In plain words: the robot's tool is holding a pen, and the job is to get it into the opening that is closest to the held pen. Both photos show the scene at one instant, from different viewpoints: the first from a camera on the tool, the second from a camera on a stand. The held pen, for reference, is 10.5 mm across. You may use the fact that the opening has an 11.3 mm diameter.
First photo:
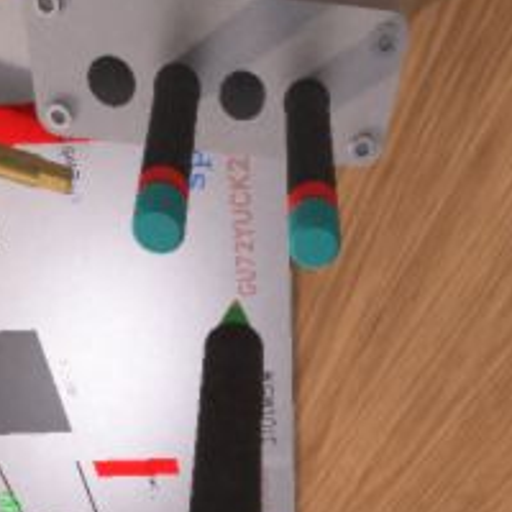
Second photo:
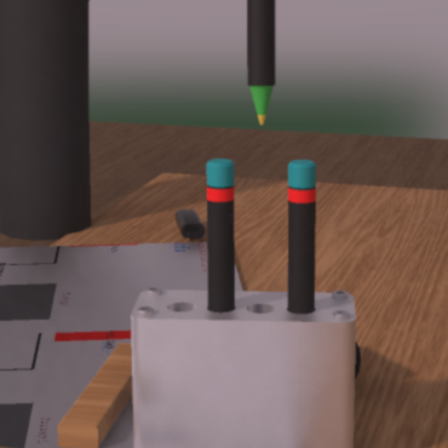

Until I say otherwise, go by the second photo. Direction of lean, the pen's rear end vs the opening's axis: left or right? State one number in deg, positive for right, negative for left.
0

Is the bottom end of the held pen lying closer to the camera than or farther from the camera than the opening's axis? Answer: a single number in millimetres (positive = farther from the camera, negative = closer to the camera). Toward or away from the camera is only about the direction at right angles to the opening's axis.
-3.1

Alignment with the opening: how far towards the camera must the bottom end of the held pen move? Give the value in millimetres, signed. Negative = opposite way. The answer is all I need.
-3.1

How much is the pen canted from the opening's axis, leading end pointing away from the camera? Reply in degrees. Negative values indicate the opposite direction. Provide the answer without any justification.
-6

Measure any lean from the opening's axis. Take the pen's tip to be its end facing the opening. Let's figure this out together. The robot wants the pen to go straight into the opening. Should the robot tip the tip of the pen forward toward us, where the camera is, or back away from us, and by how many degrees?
Back away from us, 6 degrees.
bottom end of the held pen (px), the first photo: (236,301)
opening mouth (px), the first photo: (242,96)
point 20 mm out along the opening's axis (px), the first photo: (240,139)
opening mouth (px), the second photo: (261,308)
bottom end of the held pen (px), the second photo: (261,124)
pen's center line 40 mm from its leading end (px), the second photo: (261,17)
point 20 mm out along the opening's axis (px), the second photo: (261,259)
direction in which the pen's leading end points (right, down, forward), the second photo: [0.01, 0.99, 0.10]
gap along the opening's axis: 73.2 mm
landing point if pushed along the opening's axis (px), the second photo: (261,311)
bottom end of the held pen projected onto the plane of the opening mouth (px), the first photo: (242,109)

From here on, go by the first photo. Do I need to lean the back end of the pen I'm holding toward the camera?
No.

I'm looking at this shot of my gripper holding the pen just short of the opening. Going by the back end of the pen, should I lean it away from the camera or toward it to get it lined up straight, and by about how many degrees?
Away from the camera, 6°
